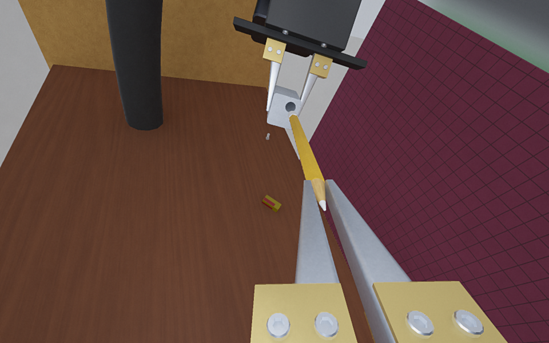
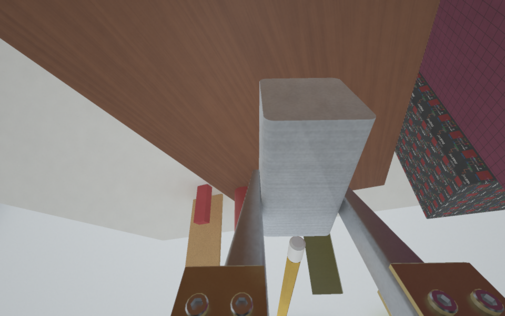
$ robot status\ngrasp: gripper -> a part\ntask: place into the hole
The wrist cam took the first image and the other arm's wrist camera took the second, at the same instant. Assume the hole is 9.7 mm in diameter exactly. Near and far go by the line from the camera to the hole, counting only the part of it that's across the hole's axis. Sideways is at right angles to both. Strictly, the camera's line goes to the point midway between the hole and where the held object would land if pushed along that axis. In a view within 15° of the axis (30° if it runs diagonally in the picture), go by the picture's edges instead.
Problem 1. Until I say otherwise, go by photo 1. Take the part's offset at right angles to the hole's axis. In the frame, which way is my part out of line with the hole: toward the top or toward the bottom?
bottom
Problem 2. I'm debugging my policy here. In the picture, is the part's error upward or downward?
Downward
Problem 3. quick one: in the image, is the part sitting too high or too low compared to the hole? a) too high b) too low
b
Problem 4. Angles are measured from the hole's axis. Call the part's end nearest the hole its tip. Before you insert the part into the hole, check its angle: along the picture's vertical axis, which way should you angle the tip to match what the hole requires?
Up
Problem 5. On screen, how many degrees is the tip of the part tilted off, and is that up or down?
2°, down
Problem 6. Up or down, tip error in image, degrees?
Down 2°
